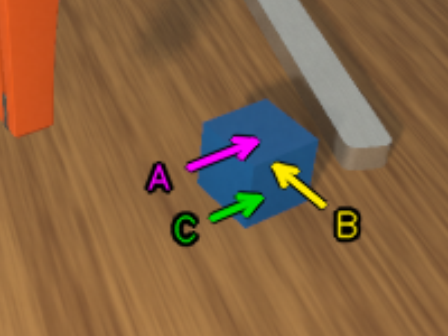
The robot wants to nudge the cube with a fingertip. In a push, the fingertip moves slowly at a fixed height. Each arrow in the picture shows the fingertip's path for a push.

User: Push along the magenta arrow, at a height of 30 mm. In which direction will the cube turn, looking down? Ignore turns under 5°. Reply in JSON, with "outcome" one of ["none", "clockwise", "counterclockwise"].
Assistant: {"outcome": "none"}
